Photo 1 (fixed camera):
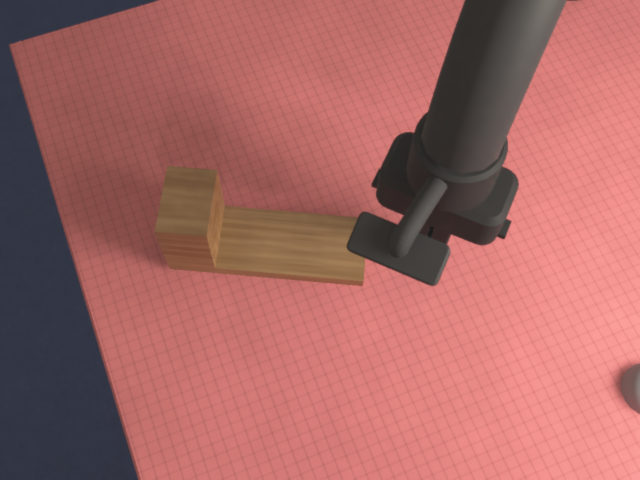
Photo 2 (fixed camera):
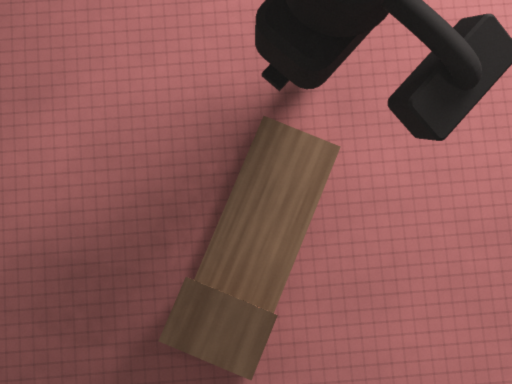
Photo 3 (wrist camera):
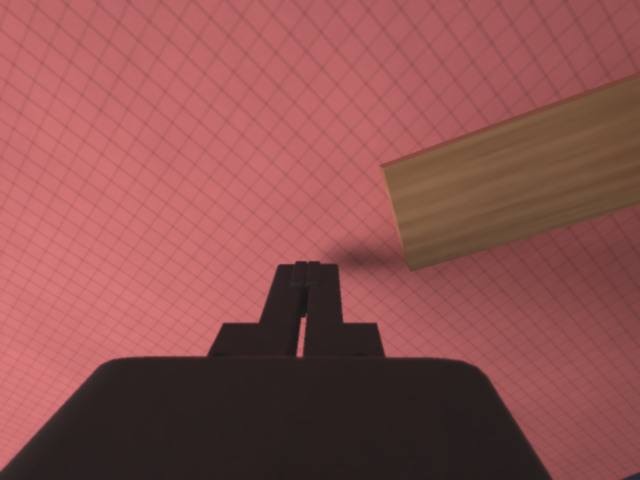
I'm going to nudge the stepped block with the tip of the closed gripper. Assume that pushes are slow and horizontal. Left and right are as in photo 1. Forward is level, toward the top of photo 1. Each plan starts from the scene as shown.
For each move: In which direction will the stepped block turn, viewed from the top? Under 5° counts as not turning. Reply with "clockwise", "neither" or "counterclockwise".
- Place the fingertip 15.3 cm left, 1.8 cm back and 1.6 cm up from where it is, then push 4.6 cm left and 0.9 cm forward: clockwise
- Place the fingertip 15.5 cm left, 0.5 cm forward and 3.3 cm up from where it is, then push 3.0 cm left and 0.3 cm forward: neither
